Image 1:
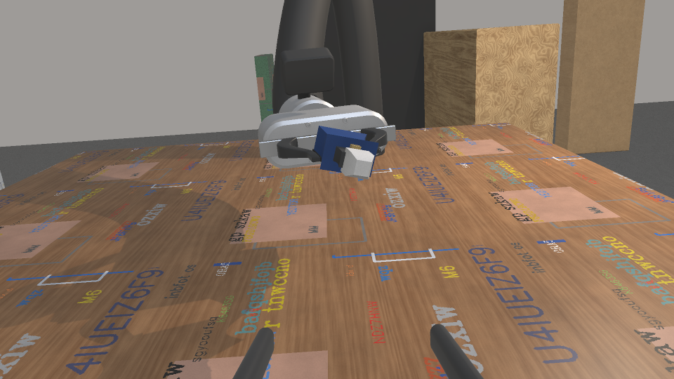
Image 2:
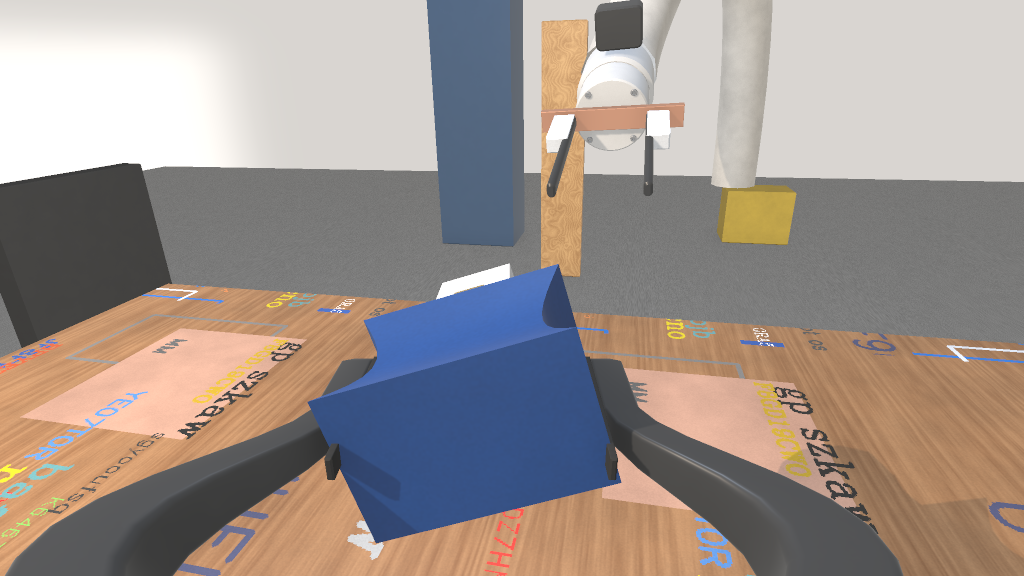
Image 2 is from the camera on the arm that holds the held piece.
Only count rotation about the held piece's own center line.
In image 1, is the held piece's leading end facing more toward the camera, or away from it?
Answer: toward

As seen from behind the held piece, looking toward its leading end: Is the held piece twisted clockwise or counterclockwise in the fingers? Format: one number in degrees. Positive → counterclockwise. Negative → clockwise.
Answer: 17

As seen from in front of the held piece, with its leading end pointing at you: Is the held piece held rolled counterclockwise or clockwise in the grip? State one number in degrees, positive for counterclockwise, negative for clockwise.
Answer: -17

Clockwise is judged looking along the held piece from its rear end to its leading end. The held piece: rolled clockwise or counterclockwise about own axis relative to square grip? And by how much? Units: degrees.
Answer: 17 deg counterclockwise

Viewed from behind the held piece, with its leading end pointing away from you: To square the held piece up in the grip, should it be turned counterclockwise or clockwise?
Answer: clockwise
